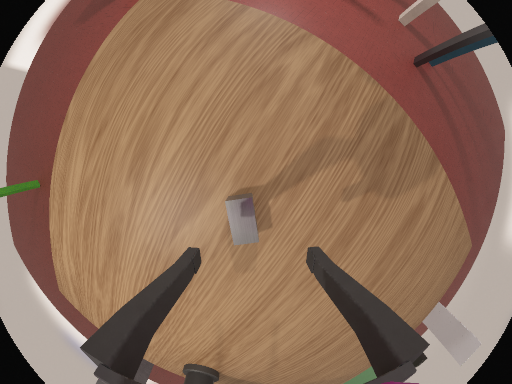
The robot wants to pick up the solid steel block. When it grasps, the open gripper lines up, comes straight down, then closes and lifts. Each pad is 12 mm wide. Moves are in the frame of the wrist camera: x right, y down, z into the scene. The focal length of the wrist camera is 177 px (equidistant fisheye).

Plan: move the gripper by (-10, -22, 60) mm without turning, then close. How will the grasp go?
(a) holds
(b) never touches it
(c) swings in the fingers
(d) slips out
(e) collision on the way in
a

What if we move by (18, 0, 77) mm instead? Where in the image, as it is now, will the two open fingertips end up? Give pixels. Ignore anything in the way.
(237, 231) and (303, 230)

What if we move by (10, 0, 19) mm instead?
(219, 248) and (311, 246)

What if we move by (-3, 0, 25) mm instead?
(206, 245) and (295, 244)

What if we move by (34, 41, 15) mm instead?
(250, 294) and (334, 287)
